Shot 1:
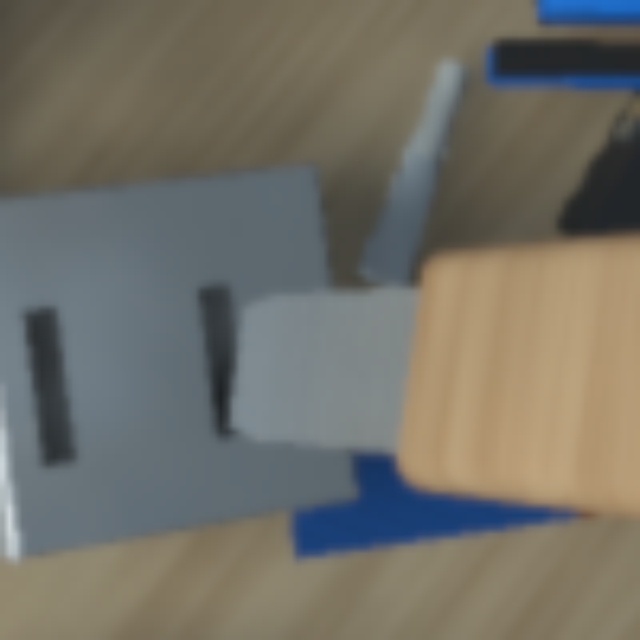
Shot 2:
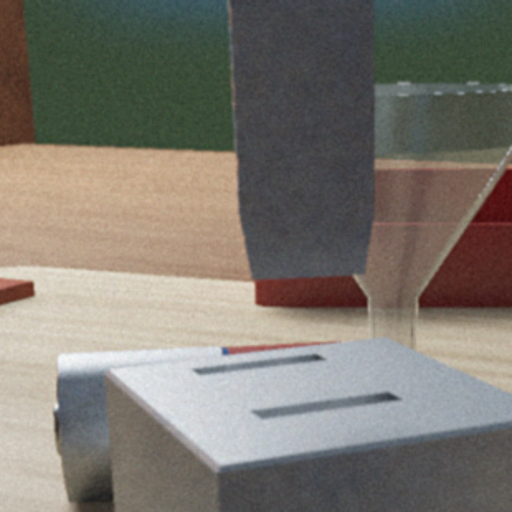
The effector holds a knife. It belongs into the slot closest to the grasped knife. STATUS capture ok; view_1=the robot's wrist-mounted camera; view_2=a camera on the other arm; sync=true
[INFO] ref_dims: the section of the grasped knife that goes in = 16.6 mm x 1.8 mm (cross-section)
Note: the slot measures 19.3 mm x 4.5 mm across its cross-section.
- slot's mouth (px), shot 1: (223, 361)
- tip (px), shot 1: (239, 367)
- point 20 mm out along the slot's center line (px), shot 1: (293, 360)
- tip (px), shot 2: (308, 276)
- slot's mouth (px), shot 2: (327, 405)
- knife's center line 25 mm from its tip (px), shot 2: (303, 64)
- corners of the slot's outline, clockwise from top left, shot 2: (248, 410), (388, 391), (404, 399), (261, 419)
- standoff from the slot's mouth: 15 mm
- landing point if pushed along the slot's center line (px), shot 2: (310, 396)
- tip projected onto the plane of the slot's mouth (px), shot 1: (189, 367)
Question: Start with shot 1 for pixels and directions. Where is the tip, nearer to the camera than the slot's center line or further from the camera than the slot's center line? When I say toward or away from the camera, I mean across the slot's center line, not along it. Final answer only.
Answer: nearer
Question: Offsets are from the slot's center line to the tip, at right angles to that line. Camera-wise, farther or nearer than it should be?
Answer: Nearer
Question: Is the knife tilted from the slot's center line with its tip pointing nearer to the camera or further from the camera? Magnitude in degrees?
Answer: nearer, 1°
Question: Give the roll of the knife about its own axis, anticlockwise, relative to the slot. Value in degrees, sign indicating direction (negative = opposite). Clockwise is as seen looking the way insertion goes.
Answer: -16
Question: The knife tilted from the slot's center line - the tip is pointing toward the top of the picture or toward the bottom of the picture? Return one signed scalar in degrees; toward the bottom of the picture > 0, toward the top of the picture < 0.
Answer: 0
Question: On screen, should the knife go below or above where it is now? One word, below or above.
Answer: above
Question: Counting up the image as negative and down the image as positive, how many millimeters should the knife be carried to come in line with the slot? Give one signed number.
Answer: -1 mm
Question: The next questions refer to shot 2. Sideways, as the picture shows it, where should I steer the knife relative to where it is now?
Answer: Further right
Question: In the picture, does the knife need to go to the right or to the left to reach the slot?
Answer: It needs to go to the right.
